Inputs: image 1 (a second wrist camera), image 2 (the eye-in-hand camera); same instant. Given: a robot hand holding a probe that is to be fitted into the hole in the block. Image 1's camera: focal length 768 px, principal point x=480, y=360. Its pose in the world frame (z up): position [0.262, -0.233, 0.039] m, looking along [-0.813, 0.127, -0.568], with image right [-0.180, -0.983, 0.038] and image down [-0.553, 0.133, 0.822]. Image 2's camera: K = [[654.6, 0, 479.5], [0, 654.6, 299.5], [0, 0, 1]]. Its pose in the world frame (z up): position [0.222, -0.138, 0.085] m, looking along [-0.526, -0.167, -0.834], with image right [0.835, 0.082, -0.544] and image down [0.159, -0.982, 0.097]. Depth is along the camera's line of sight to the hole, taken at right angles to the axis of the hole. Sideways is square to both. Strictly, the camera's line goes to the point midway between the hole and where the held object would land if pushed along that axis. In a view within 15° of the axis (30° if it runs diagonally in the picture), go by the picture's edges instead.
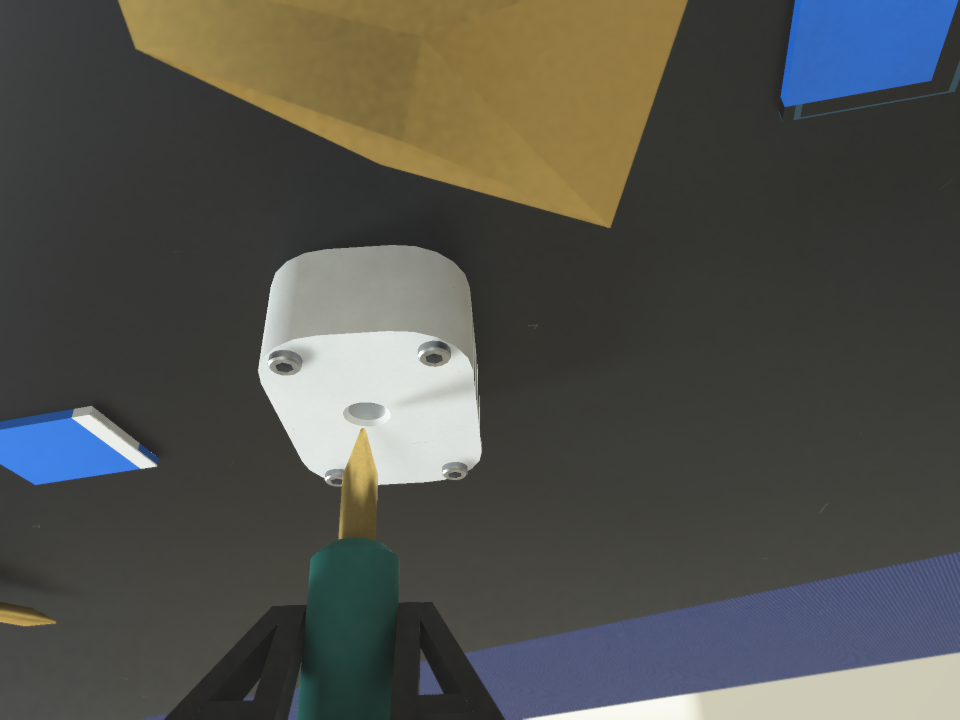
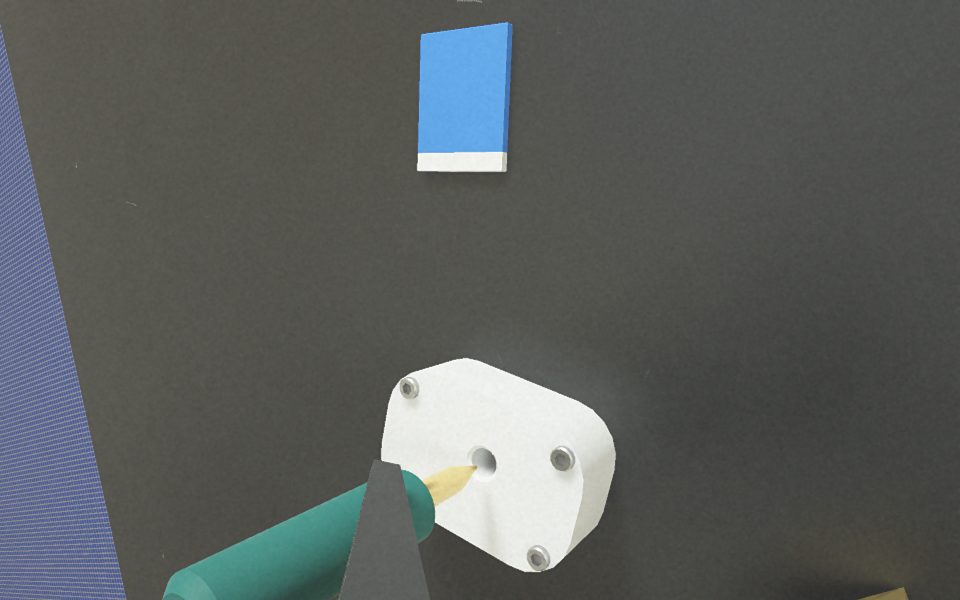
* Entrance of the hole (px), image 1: x=366, y=414
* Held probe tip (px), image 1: x=363, y=429
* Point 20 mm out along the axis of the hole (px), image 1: x=361, y=526
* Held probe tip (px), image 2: x=475, y=467
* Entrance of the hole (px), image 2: x=481, y=463
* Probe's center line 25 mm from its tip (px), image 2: x=397, y=510
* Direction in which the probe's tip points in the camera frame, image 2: [0.55, -0.09, 0.83]
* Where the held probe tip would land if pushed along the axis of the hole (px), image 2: x=483, y=462
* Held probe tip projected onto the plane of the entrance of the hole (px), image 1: x=363, y=413
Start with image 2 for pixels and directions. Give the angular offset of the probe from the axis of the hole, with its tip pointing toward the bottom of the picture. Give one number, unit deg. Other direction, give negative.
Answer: 0
